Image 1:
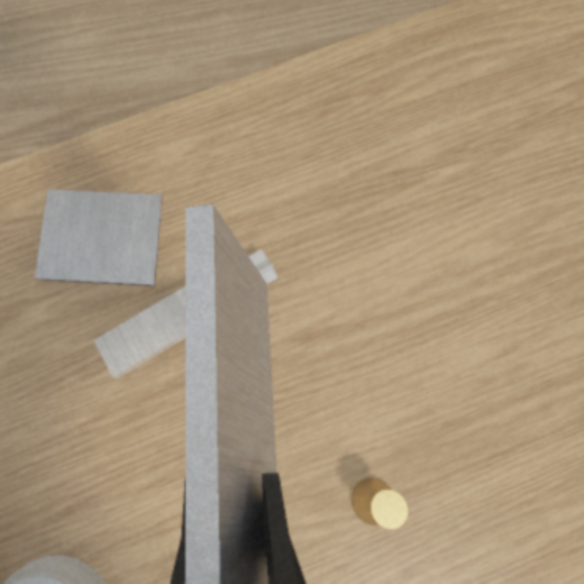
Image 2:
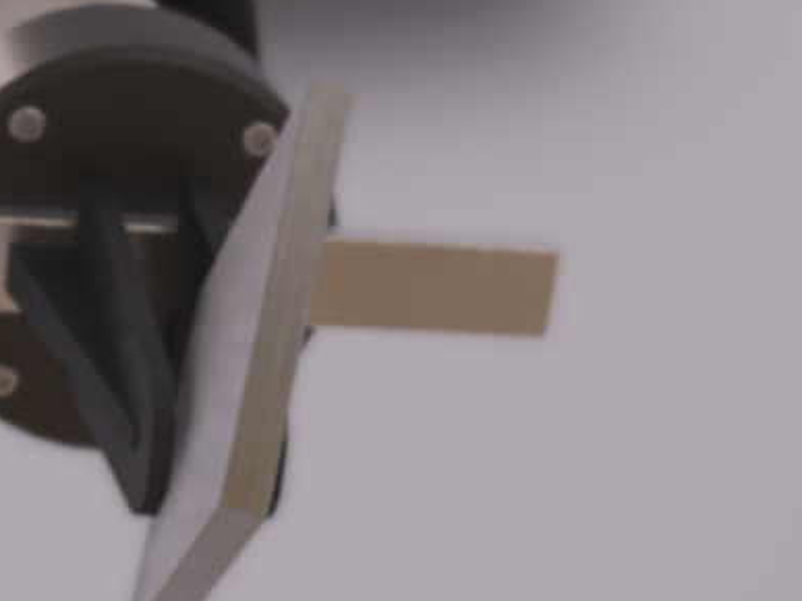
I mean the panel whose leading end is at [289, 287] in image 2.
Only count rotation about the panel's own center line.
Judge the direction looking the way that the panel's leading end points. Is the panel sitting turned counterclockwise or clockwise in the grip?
counterclockwise
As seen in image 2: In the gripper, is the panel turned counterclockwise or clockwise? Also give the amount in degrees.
clockwise, 13.7°
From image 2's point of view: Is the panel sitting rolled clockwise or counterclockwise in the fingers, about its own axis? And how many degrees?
clockwise, 13.7°
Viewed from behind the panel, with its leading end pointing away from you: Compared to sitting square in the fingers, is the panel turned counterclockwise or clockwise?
counterclockwise
